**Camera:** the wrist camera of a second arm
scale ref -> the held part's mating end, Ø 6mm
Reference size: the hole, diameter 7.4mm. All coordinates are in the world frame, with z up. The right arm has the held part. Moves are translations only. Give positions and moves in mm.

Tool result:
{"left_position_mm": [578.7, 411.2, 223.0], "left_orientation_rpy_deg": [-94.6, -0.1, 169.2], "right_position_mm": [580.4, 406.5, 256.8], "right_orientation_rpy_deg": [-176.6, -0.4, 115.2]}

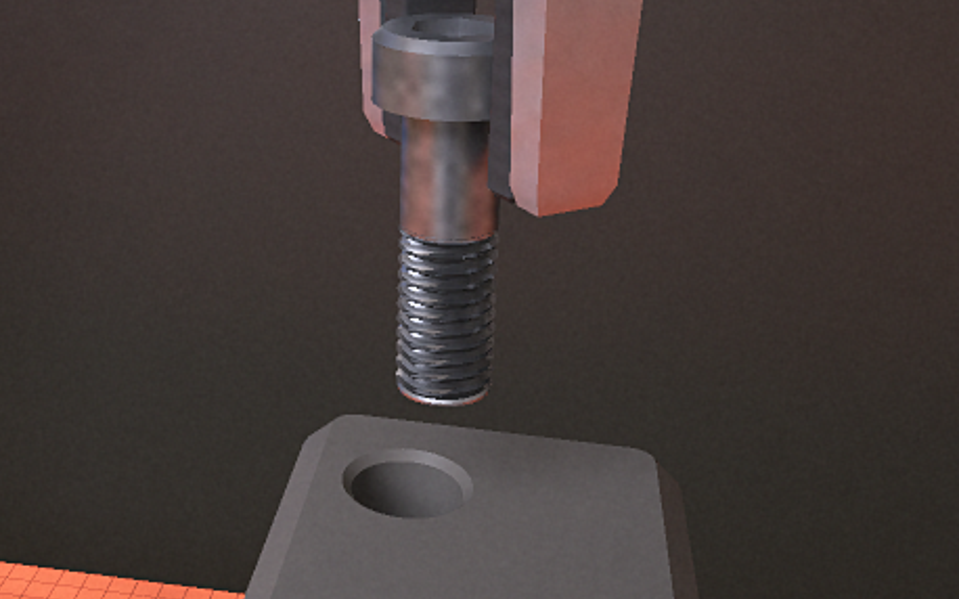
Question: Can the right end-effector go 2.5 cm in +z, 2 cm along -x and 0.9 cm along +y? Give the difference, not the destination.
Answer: [-20.0, 9.0, 25.0]
